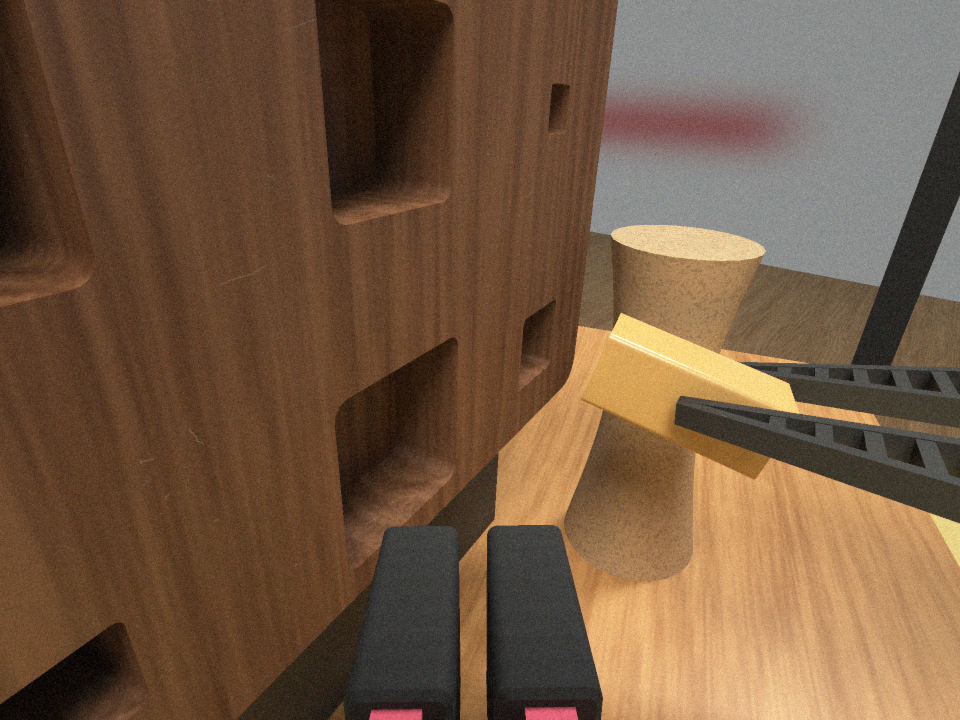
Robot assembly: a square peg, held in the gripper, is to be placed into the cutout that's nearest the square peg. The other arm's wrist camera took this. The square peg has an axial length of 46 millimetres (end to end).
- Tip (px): (601, 355)
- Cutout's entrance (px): (538, 344)
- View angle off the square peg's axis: 90°
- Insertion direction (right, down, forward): [-0.86, -0.25, 0.45]
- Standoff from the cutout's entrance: 0.016 m
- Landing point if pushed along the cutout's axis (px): (545, 341)
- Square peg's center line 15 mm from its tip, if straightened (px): (657, 370)
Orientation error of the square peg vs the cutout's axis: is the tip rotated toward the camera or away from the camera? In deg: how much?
14° toward
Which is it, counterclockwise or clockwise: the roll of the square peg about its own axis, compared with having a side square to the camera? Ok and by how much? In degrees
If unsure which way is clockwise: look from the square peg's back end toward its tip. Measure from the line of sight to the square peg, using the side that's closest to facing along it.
22° counterclockwise
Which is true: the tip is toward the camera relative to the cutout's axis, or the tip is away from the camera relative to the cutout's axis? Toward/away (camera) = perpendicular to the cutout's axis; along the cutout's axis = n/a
Away
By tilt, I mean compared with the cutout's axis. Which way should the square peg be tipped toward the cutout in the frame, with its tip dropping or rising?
dropping
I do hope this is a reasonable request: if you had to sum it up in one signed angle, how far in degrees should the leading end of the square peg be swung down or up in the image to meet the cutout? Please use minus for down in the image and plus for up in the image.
-9°
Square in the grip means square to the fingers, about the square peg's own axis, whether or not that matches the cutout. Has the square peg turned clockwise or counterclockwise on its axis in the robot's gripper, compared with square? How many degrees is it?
2° clockwise
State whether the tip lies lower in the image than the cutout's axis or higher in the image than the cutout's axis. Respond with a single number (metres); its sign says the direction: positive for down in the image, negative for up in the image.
-0.001
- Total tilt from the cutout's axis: 17°
